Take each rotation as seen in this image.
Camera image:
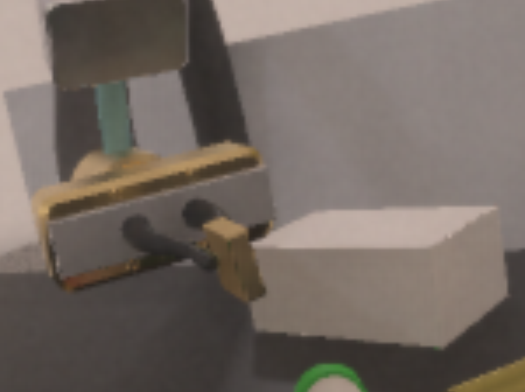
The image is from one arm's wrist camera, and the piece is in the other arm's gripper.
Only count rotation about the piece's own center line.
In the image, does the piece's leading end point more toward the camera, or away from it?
Toward

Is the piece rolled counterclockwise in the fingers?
Yes

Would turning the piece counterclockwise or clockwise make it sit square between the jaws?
Clockwise
